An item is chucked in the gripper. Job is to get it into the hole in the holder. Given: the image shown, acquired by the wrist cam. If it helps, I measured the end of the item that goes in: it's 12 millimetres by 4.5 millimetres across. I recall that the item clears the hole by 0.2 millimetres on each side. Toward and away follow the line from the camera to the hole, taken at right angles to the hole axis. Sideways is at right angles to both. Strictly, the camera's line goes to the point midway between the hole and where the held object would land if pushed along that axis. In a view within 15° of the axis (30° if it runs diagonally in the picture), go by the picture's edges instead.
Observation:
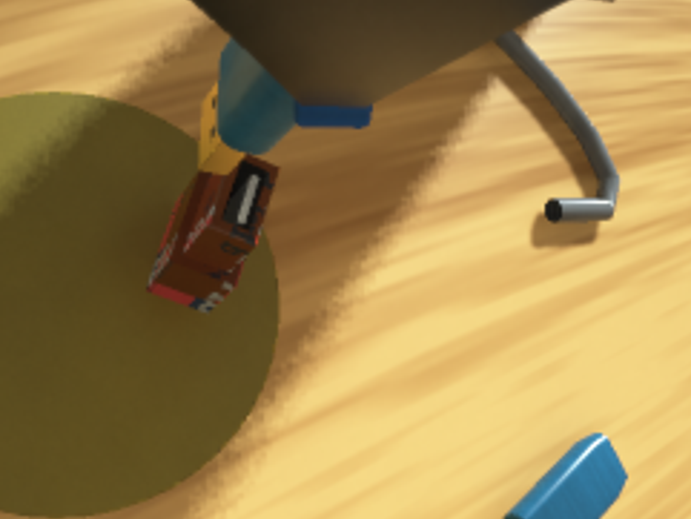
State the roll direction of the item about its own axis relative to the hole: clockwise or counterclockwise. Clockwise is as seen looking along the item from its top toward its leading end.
Counterclockwise
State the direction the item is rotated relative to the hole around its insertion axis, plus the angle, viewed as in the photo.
counterclockwise, 15°
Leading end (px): [214, 138]
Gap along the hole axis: 14.0 mm
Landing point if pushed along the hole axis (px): [185, 179]
